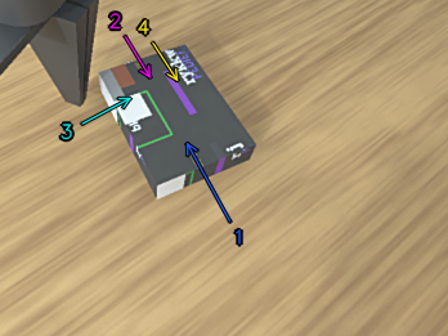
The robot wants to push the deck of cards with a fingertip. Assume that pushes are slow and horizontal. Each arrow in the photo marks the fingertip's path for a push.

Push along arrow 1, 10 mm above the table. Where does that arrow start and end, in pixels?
From [230, 221] to [187, 143]

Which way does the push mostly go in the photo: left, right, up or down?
up

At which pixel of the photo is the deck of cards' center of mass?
[172, 115]

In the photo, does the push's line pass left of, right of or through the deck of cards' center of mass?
Through it

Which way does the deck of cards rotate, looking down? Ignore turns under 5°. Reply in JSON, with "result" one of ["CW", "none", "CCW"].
{"result": "none"}
